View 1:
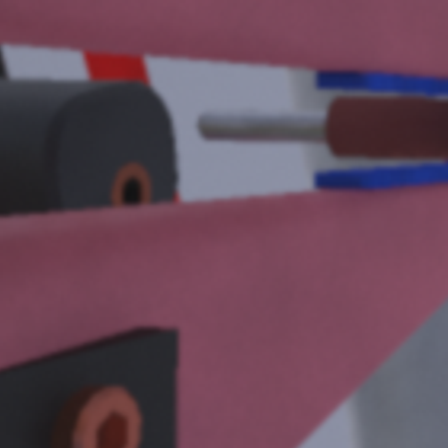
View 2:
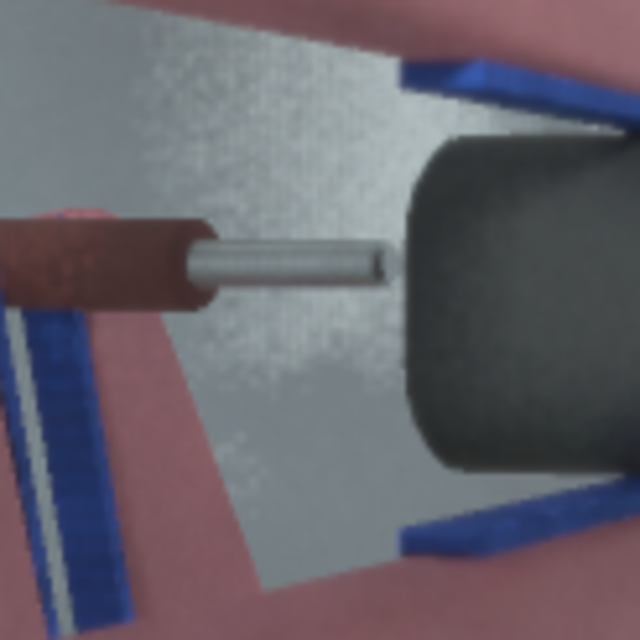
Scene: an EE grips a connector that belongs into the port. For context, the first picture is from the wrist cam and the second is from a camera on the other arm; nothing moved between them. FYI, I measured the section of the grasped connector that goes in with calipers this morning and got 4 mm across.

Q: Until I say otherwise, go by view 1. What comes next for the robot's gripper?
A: Move the connector 9 mm down in the image. Then push it straight in.
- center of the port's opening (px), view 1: (131, 193)
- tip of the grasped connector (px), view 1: (203, 124)
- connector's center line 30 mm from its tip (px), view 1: (433, 128)
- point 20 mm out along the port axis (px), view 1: (280, 197)
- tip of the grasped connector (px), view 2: (392, 263)
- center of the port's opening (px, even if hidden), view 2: (446, 287)
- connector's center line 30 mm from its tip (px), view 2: (70, 264)
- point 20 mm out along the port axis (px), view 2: (211, 287)
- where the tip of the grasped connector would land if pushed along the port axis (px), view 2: (502, 263)
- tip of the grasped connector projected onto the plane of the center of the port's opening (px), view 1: (133, 123)

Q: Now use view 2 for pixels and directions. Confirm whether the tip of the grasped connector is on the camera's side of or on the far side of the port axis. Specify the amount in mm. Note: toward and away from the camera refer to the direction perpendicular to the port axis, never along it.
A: far side, 9 mm

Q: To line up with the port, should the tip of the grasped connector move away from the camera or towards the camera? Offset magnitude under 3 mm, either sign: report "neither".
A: towards
